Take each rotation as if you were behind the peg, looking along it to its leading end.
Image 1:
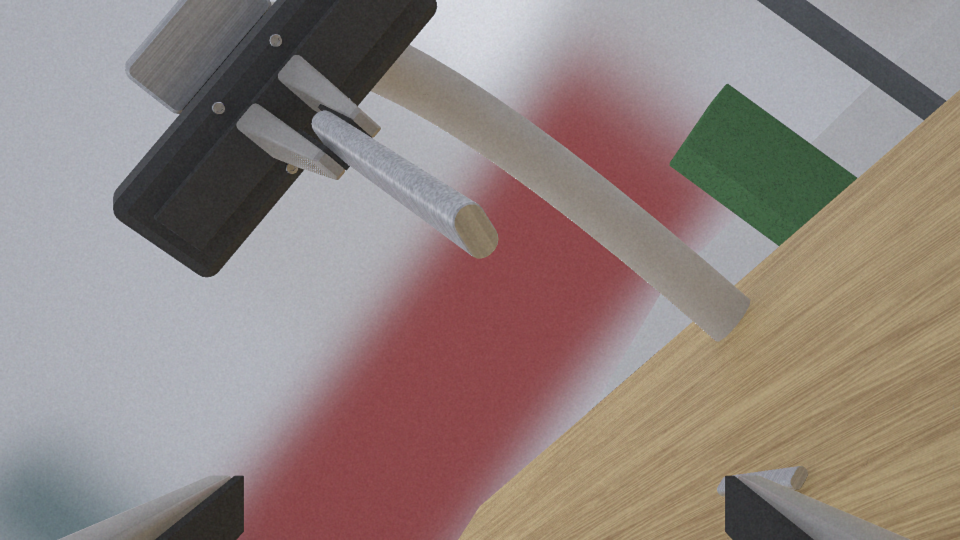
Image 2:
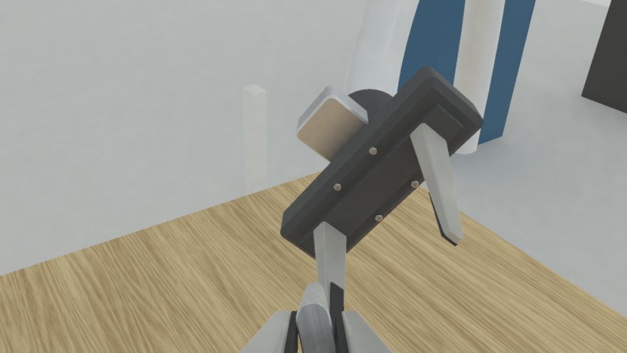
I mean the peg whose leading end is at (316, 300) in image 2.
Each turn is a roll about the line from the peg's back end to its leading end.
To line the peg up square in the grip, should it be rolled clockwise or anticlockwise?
clockwise
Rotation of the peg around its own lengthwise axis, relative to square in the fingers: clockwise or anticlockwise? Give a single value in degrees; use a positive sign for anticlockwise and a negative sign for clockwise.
12.6
